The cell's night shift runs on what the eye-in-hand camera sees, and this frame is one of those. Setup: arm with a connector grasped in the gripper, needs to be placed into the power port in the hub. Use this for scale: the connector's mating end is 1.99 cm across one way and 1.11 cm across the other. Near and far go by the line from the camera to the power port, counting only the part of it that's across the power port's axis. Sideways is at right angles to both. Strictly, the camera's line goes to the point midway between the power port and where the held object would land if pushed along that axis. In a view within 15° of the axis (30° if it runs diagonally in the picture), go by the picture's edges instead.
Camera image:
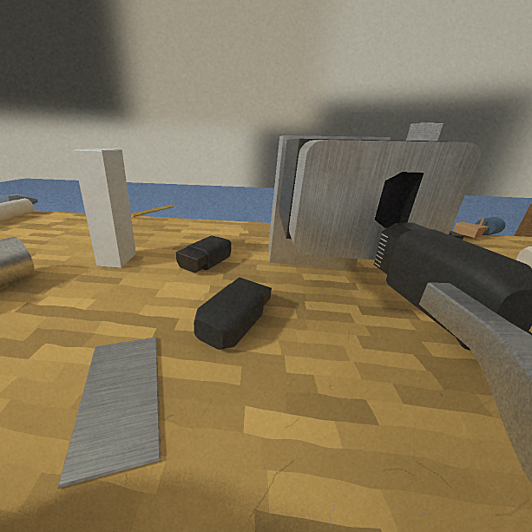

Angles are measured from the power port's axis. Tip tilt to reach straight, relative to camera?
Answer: 10° away from the camera.
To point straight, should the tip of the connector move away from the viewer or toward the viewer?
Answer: away
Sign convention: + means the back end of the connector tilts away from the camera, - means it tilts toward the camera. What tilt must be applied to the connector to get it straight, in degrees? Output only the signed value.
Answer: -10
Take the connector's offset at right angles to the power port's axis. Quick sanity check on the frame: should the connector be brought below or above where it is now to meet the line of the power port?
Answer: Above
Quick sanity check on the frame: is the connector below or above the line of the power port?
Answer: Below
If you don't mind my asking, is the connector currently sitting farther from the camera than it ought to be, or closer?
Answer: farther
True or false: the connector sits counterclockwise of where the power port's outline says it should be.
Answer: True.
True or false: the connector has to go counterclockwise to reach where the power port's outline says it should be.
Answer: False.
